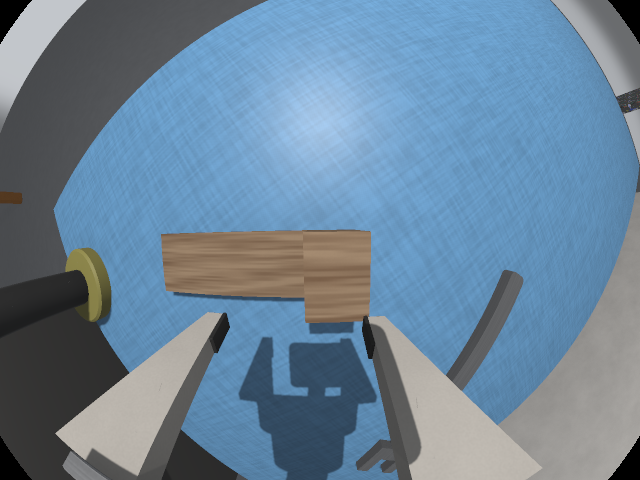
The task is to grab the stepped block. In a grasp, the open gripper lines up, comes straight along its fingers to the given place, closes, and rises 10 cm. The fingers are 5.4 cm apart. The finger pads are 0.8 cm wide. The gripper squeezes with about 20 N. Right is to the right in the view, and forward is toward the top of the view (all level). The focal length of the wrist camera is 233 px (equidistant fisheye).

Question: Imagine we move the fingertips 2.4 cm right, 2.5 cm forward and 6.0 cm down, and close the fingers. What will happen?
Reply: It's held firmly, and lifts cleanly.

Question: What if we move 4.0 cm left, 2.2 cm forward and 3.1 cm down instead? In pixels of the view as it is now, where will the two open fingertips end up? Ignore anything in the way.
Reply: (182, 255) and (273, 257)

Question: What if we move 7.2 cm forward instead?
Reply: (226, 142) and (363, 138)

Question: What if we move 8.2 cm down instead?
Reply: (269, 277) and (342, 278)

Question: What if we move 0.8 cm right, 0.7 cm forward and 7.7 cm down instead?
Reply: (277, 270) and (353, 270)

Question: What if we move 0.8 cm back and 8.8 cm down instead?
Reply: (271, 285) and (341, 285)

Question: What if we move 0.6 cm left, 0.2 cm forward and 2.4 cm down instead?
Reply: (234, 298) and (341, 300)

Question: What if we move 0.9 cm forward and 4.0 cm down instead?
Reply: (252, 278) and (350, 279)

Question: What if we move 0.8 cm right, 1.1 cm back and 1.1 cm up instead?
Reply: (242, 358) and (387, 358)
